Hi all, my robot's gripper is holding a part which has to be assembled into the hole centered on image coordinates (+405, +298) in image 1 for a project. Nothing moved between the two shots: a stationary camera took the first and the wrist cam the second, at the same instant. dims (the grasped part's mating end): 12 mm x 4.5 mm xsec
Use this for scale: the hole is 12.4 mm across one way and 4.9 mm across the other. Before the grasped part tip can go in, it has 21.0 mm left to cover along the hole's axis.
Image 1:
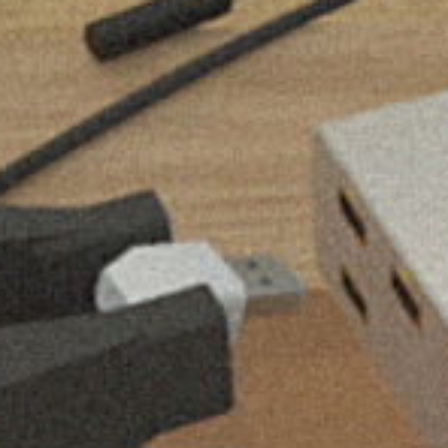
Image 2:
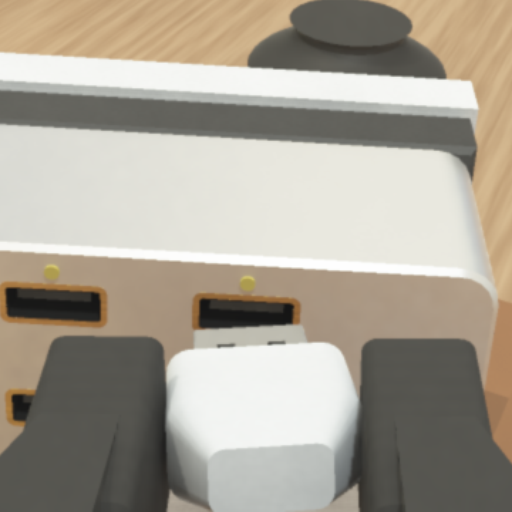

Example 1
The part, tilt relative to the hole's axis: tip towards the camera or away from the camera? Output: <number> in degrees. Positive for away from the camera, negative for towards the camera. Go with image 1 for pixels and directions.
16
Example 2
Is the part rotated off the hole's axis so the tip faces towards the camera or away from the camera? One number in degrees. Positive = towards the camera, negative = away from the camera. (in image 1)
-16
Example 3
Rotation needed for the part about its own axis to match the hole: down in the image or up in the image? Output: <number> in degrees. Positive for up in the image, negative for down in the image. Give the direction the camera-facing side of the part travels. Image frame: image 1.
-4
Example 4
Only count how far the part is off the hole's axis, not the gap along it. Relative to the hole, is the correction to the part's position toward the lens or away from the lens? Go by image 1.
Away from the lens
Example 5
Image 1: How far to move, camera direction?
9 mm away from the camera.
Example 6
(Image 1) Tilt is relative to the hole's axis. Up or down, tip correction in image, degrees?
Up 9°
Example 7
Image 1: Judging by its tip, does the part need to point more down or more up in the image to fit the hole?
up
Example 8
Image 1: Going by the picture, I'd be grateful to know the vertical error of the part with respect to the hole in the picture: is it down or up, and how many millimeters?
Up, 8 mm
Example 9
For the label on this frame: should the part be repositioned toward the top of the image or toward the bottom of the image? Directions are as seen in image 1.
Bottom
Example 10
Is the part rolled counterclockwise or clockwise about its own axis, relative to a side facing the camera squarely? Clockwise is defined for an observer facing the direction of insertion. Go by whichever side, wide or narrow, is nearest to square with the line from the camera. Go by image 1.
Clockwise
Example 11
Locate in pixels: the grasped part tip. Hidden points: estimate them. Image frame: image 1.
x=286, y=282
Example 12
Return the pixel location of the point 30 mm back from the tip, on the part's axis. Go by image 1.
x=112, y=302
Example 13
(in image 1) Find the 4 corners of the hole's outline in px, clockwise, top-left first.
x=392, y=266, x=419, y=308, x=420, y=330, x=392, y=288
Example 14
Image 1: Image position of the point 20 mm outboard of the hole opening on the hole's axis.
x=293, y=333
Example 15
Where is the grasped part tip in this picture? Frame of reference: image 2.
x=248, y=346
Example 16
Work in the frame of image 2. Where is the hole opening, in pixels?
x=246, y=315
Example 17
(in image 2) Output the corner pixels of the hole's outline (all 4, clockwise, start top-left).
x=199, y=297, x=294, y=303, x=292, y=333, x=198, y=327
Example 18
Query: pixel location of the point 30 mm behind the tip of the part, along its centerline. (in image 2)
x=271, y=479
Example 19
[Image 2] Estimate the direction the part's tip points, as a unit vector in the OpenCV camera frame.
[-0.11, -0.16, 0.98]
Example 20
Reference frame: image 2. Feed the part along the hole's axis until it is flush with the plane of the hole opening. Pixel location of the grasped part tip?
x=257, y=239
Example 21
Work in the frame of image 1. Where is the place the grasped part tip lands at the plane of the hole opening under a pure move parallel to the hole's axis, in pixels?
x=407, y=246
